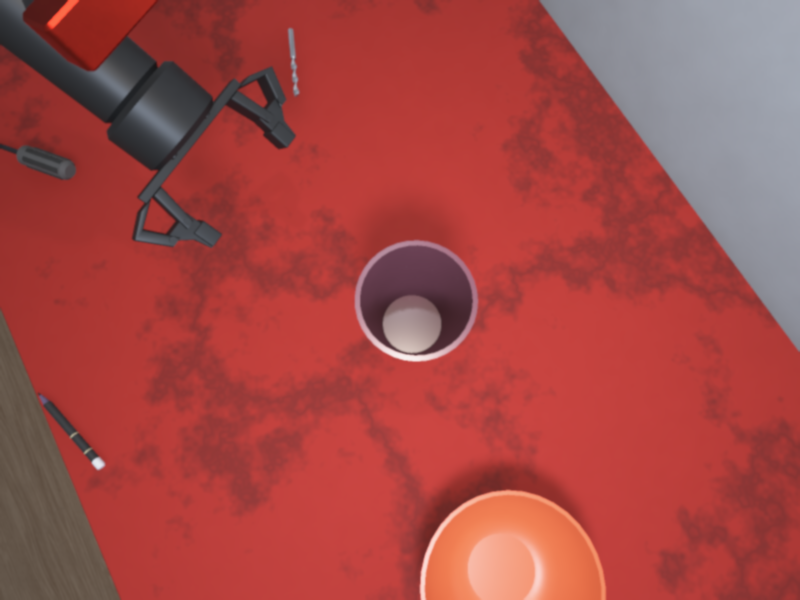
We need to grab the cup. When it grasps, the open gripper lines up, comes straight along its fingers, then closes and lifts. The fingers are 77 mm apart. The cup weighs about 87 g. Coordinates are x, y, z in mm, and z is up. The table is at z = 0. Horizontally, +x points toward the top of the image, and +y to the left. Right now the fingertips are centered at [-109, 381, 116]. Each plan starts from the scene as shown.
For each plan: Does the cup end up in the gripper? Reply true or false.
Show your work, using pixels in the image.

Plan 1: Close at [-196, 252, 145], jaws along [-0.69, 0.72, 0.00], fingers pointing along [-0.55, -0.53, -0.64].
Open fingertips: [390, 341] and [477, 258]
Their height above the table: 145 mm
Way in: clear.
Between the pads: nothing. They close 35 mm to the side of it.
Answer: false

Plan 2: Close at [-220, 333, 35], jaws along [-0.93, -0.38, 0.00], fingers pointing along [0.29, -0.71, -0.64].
Open fingertips: [313, 313] and [346, 399]
Their height above the table: 35 mm
Way in: clear.
Between the pads: nothing. They close 51 mm to the side of it.
Answer: false
